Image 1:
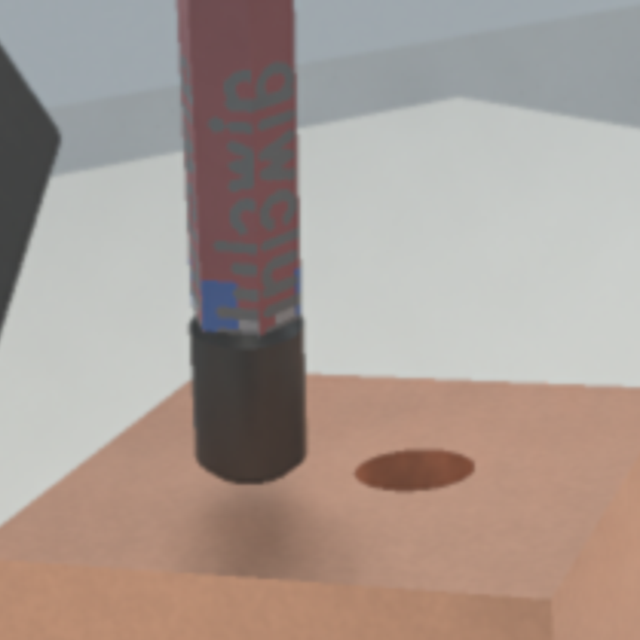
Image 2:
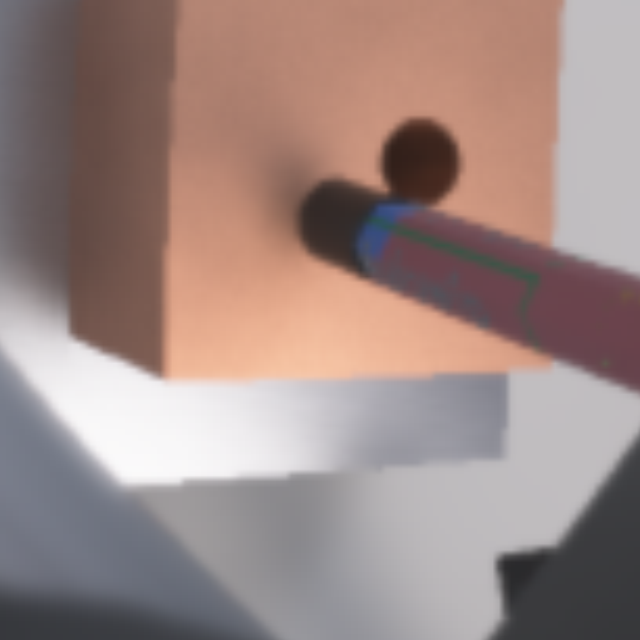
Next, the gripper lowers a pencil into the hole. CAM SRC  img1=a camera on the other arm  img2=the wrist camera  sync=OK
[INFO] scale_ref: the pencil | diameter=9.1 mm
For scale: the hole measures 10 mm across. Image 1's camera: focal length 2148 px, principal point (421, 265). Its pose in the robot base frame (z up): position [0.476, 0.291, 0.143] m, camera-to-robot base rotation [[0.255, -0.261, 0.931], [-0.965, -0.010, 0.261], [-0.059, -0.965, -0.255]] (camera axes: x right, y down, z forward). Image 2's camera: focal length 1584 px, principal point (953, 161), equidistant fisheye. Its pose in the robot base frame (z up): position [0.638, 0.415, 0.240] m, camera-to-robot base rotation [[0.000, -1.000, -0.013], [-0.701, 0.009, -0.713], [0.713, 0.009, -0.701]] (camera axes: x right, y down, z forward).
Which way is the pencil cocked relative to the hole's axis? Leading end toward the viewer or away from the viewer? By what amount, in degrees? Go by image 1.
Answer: 9.7° away

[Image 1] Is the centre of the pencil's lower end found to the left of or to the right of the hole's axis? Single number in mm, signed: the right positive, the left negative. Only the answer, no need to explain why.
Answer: -13.2
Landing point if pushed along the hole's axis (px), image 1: (254, 489)
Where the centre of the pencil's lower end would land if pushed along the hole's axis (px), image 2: (321, 217)

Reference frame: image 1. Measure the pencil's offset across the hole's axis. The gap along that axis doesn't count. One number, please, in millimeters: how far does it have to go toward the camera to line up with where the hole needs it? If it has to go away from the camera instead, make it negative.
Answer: -1.6 mm

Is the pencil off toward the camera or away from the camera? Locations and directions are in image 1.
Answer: toward the camera
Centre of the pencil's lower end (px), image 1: (251, 463)
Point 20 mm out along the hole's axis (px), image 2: (509, 164)
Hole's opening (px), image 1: (414, 469)
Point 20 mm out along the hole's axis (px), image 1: (399, 235)
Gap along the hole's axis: 2.3 mm
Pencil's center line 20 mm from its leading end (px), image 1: (243, 237)

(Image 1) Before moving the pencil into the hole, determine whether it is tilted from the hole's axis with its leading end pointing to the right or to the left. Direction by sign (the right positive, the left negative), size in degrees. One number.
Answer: -2.7

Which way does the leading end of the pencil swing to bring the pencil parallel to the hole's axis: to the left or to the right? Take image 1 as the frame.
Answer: Right
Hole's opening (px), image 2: (420, 162)
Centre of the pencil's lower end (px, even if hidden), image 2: (330, 218)
